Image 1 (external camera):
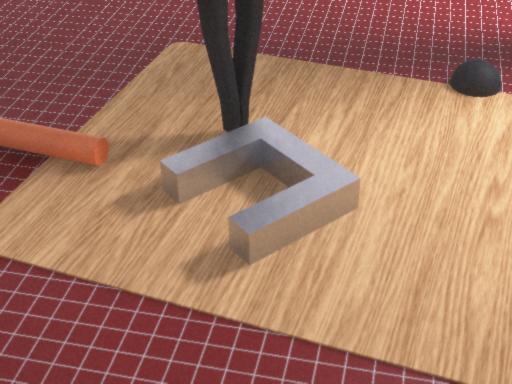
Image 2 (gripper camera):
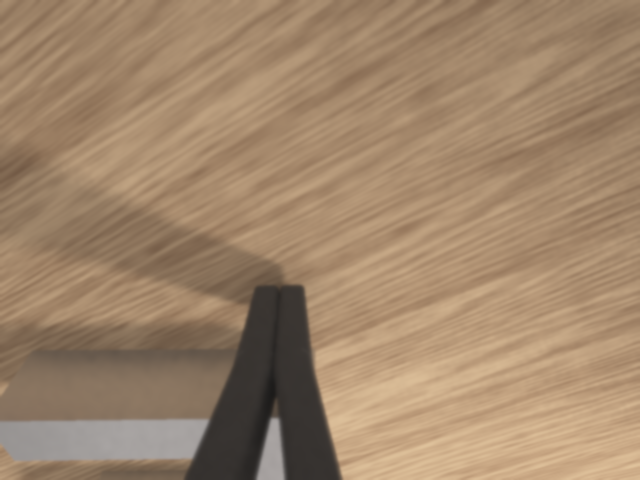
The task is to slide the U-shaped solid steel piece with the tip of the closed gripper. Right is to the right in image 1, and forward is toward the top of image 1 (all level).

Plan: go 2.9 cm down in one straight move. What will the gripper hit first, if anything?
The table
